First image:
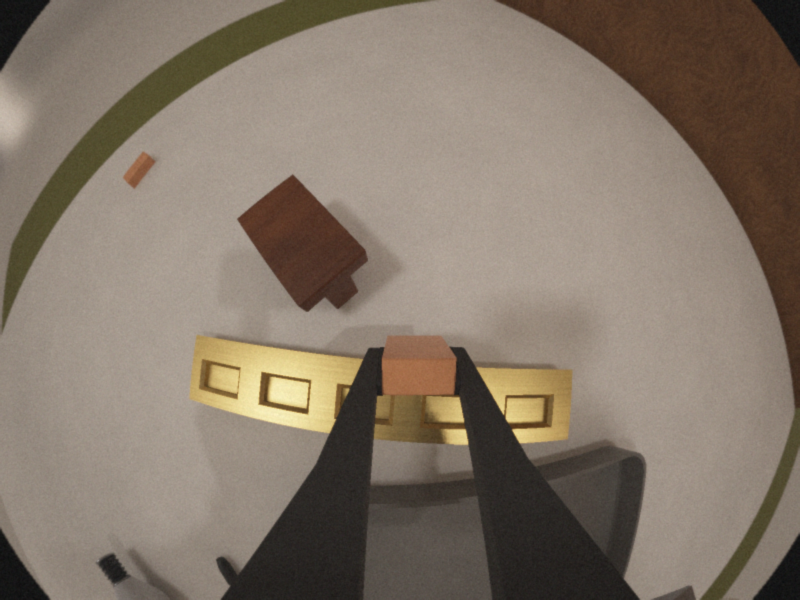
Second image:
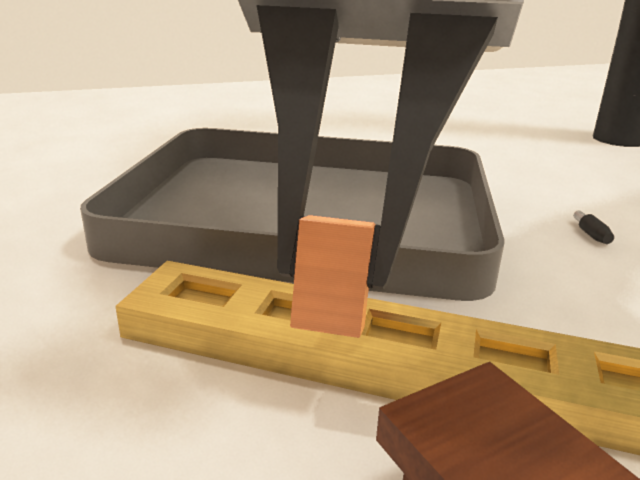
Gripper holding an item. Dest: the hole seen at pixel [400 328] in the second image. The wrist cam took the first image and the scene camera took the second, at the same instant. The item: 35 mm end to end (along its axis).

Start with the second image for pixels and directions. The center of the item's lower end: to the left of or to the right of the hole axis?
Left

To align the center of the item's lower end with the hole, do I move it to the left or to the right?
Right

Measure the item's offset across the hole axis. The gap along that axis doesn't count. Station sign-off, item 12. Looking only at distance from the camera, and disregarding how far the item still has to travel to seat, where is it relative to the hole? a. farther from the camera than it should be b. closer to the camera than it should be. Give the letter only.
b

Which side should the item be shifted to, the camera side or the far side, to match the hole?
The far side, 23.0 mm.

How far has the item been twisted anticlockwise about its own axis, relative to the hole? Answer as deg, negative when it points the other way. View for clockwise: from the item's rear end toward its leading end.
5

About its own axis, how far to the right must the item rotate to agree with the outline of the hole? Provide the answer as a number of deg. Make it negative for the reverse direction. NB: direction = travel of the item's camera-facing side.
-5

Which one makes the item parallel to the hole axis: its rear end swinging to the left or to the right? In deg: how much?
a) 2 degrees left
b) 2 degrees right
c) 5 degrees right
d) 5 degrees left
a

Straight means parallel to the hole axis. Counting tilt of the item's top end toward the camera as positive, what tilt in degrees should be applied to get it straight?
19°

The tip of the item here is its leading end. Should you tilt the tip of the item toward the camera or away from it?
away

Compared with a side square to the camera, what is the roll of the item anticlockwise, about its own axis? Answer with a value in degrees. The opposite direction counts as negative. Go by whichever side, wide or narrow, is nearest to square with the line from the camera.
-8

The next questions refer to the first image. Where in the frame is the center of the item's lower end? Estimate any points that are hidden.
(414, 349)

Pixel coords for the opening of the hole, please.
(364, 404)

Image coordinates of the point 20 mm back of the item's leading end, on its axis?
(416, 363)

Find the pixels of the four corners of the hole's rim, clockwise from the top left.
(340, 388), (390, 393), (388, 421), (338, 415)

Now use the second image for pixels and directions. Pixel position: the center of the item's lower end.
(327, 328)

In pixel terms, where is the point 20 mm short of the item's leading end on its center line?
(334, 266)

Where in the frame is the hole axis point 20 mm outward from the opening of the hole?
(406, 280)

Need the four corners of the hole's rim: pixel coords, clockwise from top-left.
(372, 312), (435, 324), (431, 345), (365, 332)

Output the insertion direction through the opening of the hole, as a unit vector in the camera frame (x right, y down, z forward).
[-0.03, 0.89, 0.45]

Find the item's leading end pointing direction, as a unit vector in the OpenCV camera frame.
[-0.10, 0.99, 0.14]

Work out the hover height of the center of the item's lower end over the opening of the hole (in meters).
0.0137

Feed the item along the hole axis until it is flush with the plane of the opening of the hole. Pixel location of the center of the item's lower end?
(326, 361)

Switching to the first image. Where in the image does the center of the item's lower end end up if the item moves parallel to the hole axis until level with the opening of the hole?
(412, 351)

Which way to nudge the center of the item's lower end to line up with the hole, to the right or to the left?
Left
